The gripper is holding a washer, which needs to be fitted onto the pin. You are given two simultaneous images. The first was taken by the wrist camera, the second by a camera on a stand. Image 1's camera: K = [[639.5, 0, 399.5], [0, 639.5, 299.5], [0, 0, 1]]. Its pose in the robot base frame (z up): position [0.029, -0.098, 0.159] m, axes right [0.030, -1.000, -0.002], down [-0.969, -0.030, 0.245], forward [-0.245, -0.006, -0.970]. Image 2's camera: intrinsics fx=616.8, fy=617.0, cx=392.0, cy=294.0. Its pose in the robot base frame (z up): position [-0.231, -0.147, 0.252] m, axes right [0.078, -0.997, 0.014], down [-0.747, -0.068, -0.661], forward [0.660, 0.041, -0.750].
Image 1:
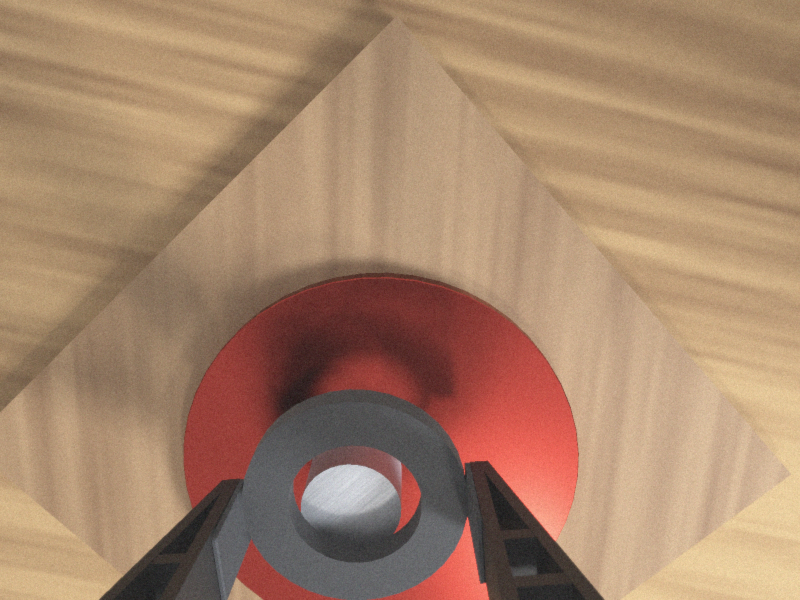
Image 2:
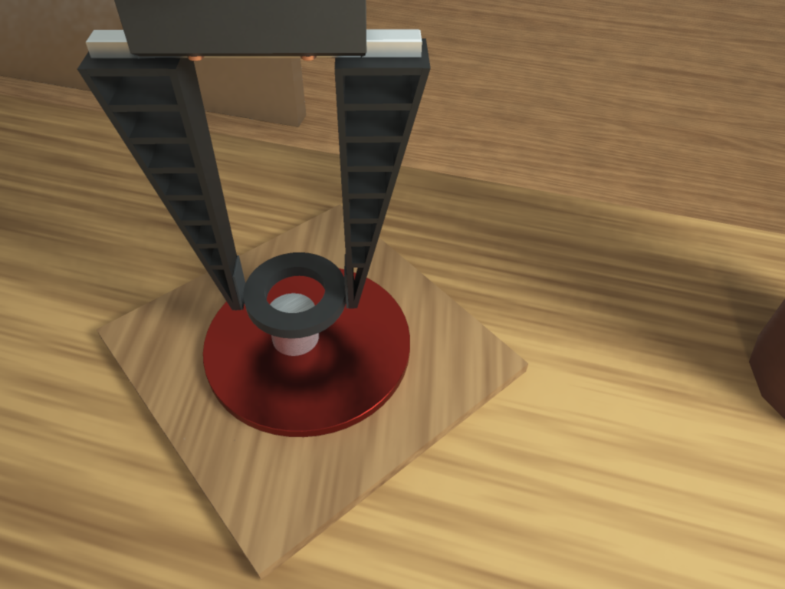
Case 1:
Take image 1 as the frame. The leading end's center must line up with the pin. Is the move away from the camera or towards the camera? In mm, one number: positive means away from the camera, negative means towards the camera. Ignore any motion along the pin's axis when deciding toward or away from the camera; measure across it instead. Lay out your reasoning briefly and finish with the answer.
Image 1: leading end at (357, 488), pin at (350, 510)
Image 2: leading end at (296, 298), pin at (291, 311)
Let g be the gap along the axis, d the offset away from image 1's camera, and s the offset to the right in image 1
s ≈ 0.8 mm
In image 1 it looks -4.6 mm out along the axis: 0.54 g + 0.84 d = -4.6
In image 2 it looks 5.8 mm out along the axis: 0.65 g - 0.7 d - 0.31 s = 5.8
Solving: g = 2.0 mm, d = -6.8 mm
So: 6.8
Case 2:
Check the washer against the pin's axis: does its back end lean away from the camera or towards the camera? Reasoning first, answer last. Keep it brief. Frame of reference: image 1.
If it were straight, the washer would be seen about 31° from end-on
It's seen about 32° from end-on
Its back end leans 32 - 31 = 1° away from the camera, so its leading end points towards the camera
So: Away
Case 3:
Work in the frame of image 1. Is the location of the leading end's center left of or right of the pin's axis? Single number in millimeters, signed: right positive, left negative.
0.8
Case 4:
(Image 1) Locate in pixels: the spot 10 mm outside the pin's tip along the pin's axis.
(347, 537)
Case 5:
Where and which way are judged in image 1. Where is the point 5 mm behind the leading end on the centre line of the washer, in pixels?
(355, 501)
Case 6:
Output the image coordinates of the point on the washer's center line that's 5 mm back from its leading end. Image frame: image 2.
(295, 291)
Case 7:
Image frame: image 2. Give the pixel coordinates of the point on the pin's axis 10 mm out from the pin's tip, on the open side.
(288, 297)
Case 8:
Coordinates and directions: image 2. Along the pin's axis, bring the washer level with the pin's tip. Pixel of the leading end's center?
(296, 300)
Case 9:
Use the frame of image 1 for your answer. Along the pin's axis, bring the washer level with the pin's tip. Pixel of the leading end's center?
(357, 483)
